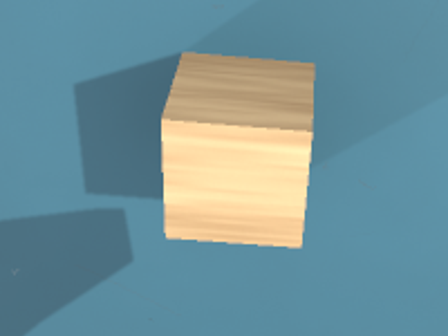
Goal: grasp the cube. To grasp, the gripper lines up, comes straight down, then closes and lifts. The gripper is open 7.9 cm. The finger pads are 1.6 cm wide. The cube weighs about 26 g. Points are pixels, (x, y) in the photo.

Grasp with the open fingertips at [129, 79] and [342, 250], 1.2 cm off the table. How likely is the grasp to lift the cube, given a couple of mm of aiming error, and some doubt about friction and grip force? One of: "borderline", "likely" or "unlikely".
likely
